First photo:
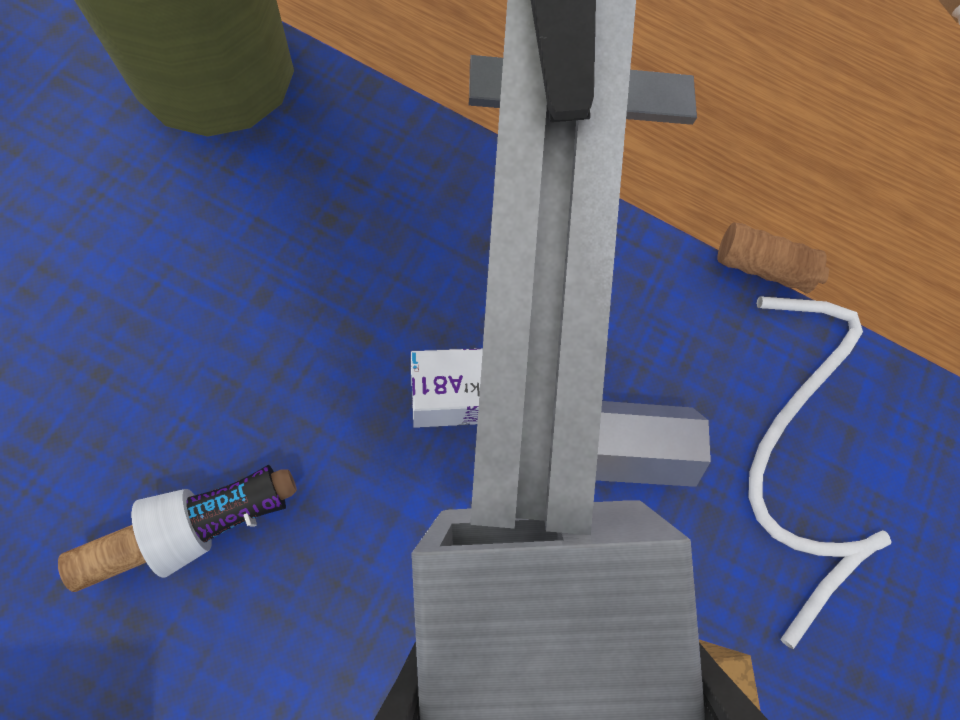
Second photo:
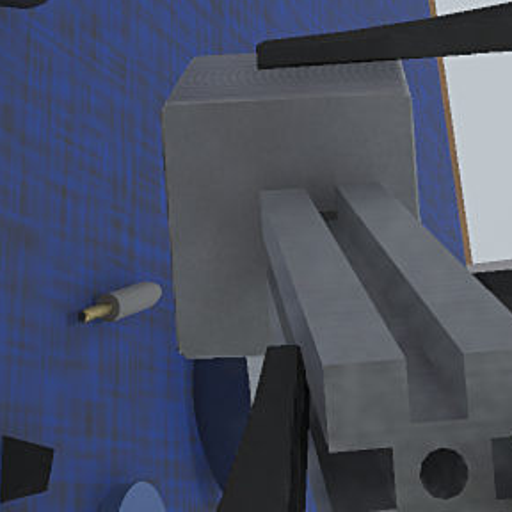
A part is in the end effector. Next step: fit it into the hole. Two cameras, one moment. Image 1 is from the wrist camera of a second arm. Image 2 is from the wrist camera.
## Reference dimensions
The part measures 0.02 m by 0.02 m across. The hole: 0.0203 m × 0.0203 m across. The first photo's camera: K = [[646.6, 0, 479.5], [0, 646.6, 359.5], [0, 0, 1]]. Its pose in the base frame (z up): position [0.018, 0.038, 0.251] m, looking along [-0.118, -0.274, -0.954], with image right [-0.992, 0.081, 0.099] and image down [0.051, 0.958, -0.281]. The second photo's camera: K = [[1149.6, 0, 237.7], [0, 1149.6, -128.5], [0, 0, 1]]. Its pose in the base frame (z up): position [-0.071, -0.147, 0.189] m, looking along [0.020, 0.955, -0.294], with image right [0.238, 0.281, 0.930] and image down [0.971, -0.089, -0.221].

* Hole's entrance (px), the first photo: [502, 531]
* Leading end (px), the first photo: [529, 511]
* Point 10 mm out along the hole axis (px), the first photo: [499, 474]
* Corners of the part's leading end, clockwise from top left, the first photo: [477, 492], [579, 500], [590, 535], [470, 524]
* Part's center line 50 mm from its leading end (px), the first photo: [550, 233]
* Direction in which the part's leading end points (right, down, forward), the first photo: [-0.07, 0.99, 0.07]
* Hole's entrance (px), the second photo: [337, 270]
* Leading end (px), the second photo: [324, 248]
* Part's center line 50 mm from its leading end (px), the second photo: [372, 338]
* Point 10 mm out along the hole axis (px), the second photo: [337, 294]
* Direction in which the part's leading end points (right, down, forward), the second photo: [-0.04, 0.10, 0.99]
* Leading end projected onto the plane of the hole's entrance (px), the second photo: [324, 241]
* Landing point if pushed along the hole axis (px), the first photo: [530, 527]
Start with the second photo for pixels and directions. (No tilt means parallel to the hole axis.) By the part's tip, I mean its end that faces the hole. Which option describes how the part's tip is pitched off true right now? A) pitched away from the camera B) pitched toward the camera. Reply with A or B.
A
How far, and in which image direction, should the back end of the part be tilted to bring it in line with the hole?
7° to the left
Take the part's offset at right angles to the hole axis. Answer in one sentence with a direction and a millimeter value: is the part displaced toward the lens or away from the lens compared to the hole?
It is displaced 5 mm toward the lens.
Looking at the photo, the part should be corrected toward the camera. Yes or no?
No
